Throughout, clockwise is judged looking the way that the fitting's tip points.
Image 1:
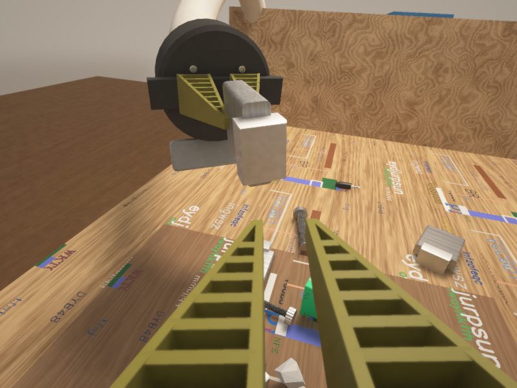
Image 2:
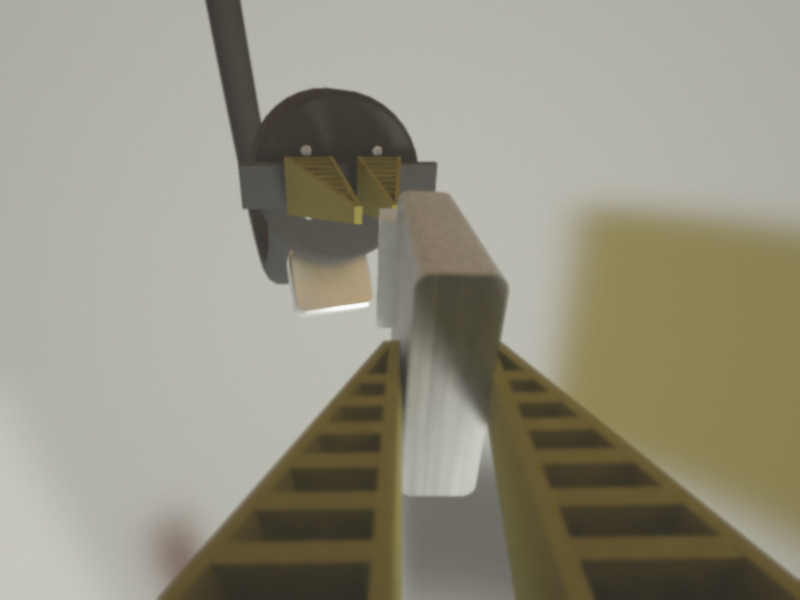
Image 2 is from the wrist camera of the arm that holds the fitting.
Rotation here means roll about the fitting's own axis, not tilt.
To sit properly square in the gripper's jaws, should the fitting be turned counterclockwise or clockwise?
Counterclockwise

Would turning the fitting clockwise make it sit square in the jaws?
No
